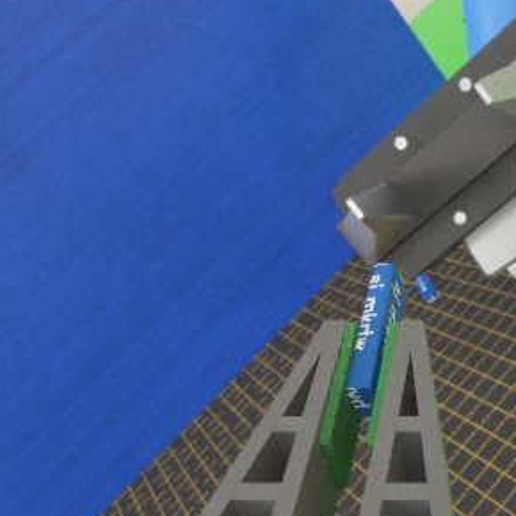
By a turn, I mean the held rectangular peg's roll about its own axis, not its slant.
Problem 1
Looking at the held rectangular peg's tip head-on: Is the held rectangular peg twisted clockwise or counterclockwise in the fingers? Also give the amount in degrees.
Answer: Clockwise, 9°

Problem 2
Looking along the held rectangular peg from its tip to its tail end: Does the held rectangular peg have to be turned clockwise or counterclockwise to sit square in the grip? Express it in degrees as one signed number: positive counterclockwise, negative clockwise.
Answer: 9

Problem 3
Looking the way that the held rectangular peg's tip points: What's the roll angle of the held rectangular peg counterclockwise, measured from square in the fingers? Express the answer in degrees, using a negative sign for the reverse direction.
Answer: 9

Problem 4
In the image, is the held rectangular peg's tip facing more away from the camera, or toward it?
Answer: Away
